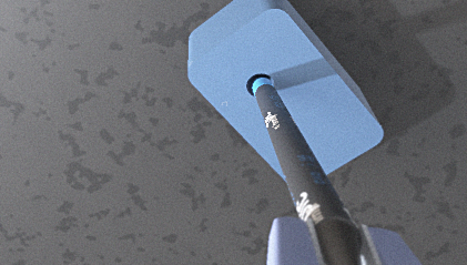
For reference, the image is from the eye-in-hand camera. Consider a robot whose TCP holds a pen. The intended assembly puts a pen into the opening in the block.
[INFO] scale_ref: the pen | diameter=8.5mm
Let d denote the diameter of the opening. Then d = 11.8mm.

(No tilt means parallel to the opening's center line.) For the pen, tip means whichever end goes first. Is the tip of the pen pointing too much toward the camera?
No
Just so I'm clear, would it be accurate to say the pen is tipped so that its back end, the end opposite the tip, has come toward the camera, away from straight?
Yes
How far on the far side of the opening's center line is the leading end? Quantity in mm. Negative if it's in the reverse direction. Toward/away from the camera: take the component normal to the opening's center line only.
-0.8
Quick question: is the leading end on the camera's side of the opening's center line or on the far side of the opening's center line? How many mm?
camera's side, 0.8 mm
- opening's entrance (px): (260, 85)
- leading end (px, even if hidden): (262, 87)
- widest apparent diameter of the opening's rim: 28 px
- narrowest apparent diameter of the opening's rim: 24 px
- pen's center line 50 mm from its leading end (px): (276, 117)
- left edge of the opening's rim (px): (246, 88)
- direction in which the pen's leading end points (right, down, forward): [0.07, -0.07, 1.00]
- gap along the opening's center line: 2.9 mm
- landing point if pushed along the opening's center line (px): (261, 83)
